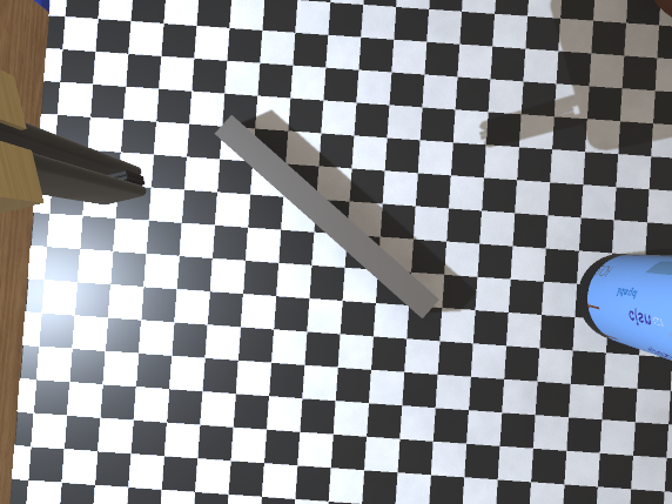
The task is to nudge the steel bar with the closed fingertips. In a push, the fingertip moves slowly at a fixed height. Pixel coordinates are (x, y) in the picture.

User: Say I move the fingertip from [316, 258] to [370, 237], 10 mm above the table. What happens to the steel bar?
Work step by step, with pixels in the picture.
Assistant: In the picture, it goes mostly right.
The center of mass is at [326, 217].
The push's line passes below the center of mass.
Pushing right, below the center of mass, turns it counterclockwise.
Answer: It slides, and turns counterclockwise by about 15° (seen from above).
